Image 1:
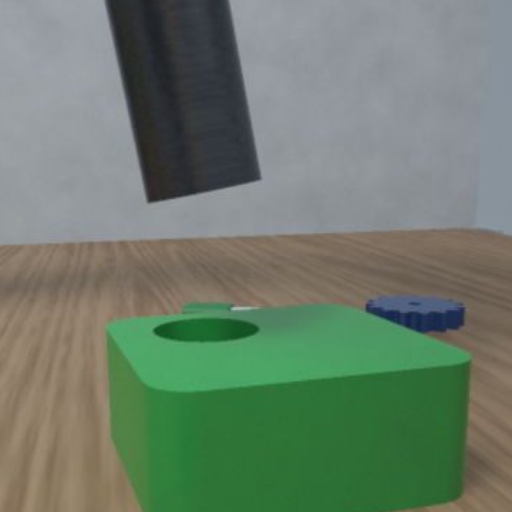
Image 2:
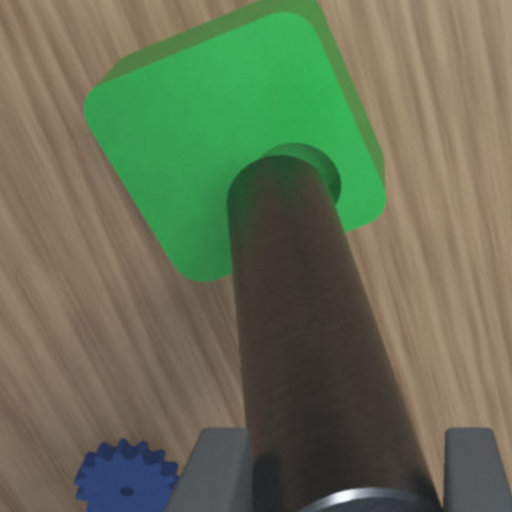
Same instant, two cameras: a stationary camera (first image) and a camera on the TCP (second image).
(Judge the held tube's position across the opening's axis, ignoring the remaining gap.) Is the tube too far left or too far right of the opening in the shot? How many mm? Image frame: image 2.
Left, 4 mm

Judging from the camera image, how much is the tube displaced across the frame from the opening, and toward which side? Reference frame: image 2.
4 mm toward the left

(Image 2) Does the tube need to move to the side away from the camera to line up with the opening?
Yes

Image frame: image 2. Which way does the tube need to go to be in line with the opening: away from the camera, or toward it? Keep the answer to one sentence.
It needs to go away from the camera.

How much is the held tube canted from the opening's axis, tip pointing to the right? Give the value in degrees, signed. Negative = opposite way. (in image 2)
-10.0

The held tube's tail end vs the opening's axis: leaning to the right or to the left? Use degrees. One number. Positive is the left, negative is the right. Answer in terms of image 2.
-10.0
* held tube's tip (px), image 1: (204, 191)
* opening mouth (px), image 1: (206, 329)
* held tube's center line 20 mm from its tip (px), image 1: (189, 115)
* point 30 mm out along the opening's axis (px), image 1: (204, 227)
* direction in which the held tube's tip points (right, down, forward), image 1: [0.20, 0.96, 0.18]
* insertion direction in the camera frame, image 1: [0.02, 0.98, 0.20]
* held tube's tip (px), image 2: (279, 203)
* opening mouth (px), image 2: (296, 185)
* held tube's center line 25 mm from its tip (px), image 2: (287, 242)
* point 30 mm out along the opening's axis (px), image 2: (289, 223)
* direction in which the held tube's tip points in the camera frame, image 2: [-0.22, -0.49, 0.84]
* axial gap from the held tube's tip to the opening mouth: 41 mm
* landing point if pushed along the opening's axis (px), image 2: (290, 153)
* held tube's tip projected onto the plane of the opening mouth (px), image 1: (207, 339)
